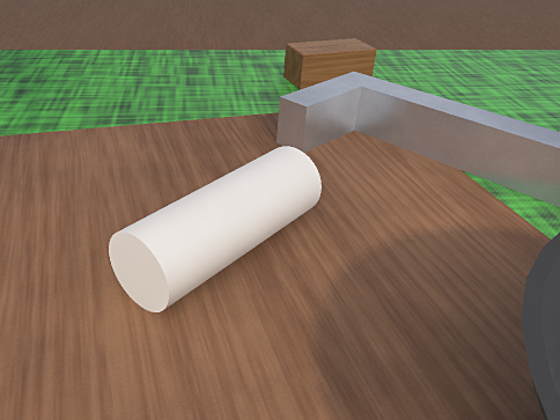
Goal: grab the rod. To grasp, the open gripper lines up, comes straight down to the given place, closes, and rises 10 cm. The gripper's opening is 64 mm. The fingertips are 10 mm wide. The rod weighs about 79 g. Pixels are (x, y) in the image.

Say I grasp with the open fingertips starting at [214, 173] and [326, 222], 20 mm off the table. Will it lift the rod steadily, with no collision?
Yes.
